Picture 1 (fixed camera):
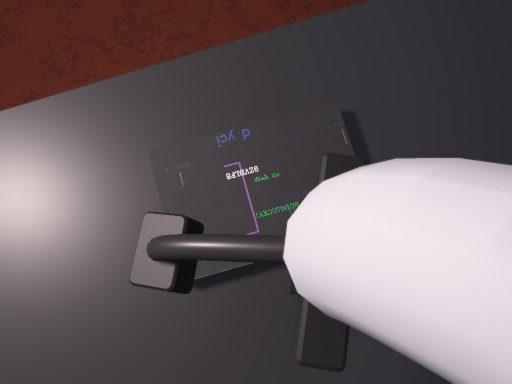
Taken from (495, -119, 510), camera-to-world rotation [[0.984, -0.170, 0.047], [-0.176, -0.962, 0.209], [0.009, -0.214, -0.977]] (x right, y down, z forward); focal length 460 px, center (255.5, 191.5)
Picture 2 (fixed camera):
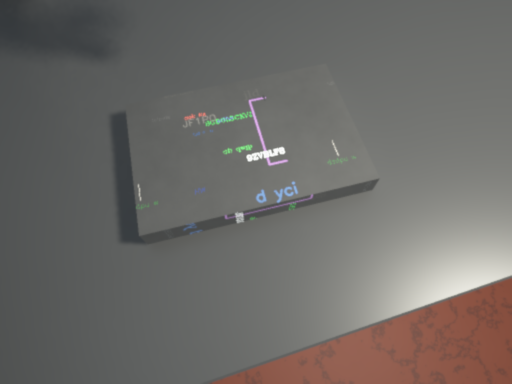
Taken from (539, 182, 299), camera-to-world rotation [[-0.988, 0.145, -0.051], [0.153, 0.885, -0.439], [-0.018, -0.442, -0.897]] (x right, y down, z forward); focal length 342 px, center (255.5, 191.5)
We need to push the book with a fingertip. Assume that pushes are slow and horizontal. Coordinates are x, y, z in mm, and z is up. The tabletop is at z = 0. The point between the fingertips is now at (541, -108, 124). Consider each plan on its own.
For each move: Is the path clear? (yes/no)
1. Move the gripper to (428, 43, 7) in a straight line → no
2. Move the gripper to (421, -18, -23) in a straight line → no
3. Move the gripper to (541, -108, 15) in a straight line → yes
